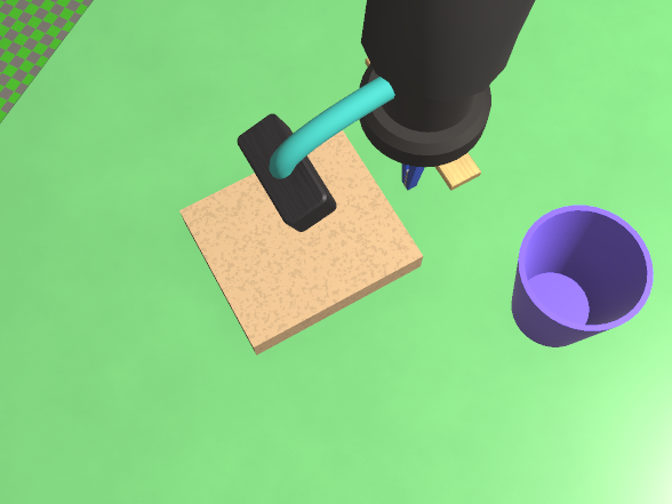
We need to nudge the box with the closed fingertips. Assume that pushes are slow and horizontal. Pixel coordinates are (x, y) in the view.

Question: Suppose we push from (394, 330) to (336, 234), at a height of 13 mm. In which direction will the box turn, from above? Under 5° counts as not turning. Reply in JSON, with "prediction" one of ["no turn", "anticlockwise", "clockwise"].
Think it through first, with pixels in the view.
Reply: In the view, it goes mostly up.
The center of mass is at (300, 238).
The push's line passes right of the center of mass.
Pushing up, right of the center of mass, turns it counterclockwise.
Answer: {"prediction": "anticlockwise"}
